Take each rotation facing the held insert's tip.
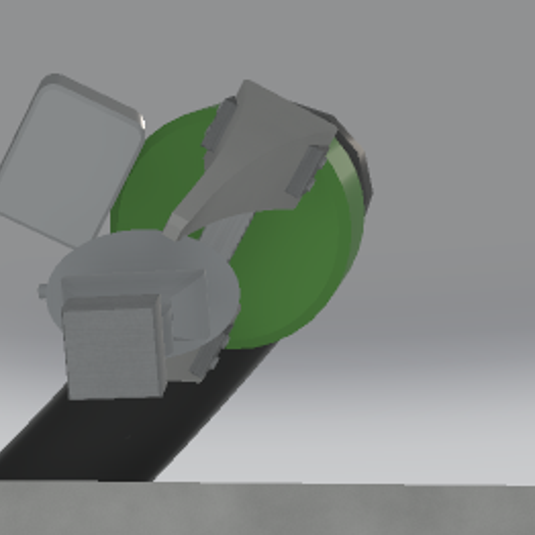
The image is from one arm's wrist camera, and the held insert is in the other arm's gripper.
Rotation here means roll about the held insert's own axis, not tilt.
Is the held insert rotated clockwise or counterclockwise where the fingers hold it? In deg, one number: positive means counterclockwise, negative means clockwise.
31
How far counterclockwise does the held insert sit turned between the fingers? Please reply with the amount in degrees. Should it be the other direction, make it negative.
31
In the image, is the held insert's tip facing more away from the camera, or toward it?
Toward
